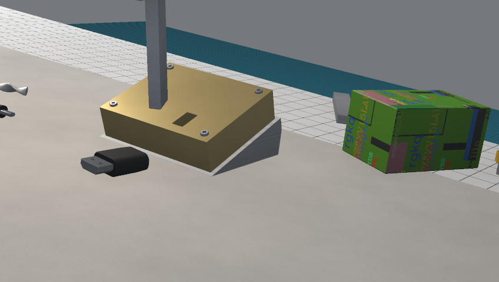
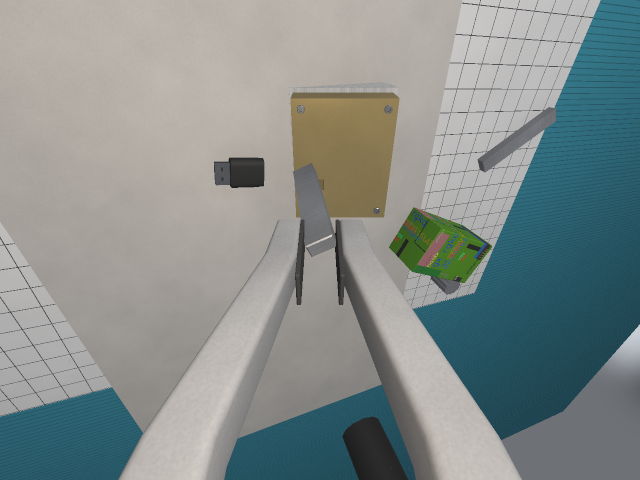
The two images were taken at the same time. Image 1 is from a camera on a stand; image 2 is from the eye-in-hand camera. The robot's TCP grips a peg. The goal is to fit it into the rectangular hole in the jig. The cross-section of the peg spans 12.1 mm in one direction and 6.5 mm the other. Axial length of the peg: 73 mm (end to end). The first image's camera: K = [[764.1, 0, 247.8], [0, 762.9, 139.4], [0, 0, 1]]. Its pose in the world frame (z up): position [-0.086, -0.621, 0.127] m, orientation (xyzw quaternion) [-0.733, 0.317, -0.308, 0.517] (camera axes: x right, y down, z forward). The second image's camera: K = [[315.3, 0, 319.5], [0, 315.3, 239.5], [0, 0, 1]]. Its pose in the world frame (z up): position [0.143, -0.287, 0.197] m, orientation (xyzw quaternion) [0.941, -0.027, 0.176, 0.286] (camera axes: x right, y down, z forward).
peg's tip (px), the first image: (158, 104)
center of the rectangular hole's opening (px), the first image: (184, 119)
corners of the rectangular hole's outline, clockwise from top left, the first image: (171, 123), (187, 112), (197, 115), (182, 126)
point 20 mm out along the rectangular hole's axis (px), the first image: (179, 85)
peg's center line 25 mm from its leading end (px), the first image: (157, 60)
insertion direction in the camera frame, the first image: [0.08, 0.84, 0.54]
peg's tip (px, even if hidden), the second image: (304, 171)
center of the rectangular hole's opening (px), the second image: (313, 184)
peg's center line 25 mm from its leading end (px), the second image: (309, 191)
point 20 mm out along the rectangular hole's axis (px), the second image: (313, 199)
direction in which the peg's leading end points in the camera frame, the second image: [-0.14, -0.59, 0.80]
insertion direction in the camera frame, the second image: [0.00, -0.56, 0.83]
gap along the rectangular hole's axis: 8.2 mm
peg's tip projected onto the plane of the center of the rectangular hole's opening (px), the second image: (305, 166)
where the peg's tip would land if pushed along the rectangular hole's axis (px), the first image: (160, 118)
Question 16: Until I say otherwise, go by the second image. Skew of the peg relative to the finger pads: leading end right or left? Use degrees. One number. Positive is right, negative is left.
-8
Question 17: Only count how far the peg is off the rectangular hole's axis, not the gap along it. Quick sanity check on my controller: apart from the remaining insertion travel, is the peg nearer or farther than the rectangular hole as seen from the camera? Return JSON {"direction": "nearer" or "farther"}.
{"direction": "nearer"}
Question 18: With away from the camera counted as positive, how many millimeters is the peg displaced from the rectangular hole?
-11.8 mm
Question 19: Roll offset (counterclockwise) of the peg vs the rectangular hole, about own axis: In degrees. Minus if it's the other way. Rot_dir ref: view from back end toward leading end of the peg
24
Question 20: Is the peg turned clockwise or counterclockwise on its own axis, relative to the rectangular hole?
counterclockwise
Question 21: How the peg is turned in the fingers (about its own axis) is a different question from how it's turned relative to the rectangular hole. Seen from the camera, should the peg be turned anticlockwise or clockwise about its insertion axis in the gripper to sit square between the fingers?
Clockwise
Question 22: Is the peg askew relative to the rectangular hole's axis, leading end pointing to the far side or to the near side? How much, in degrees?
1° to the near side
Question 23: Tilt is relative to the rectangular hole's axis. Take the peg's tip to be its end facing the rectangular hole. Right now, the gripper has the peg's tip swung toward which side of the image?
Left
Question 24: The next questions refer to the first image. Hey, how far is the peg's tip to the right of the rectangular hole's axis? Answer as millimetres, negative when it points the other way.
-12.3
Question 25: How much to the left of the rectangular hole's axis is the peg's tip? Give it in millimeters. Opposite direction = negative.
12.3
